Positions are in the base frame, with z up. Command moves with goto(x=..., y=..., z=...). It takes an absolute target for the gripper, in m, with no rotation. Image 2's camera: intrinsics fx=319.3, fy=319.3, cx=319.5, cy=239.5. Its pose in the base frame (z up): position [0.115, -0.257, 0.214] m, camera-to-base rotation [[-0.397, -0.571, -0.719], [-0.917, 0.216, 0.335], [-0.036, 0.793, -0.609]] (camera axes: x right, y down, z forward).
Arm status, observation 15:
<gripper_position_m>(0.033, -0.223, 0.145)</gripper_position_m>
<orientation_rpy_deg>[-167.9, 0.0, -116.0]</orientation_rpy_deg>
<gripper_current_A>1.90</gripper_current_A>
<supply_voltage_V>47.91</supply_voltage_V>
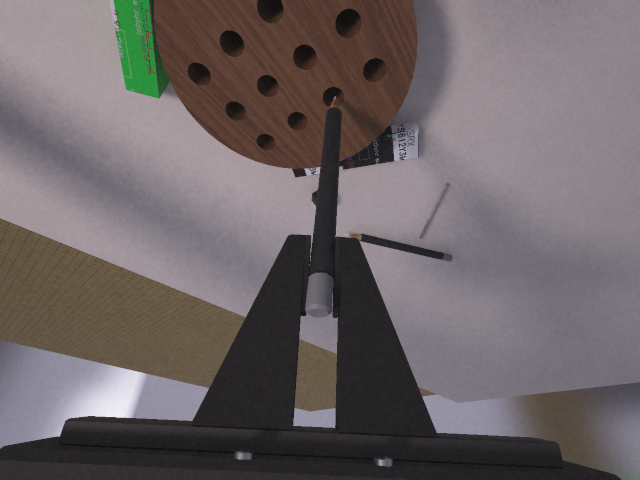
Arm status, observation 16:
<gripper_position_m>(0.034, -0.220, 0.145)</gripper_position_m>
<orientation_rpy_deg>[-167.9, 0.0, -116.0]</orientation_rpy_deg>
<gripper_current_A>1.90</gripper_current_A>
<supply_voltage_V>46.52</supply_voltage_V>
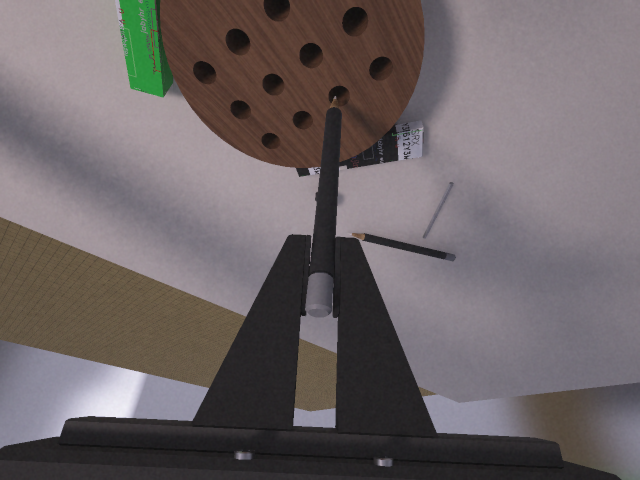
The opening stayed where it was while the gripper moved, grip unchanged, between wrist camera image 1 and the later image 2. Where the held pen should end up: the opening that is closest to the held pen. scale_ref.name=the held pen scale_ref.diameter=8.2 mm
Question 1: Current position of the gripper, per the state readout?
(0.034, -0.220, 0.145)
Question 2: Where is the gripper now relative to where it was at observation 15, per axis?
(0.001, 0.003, 0.000)
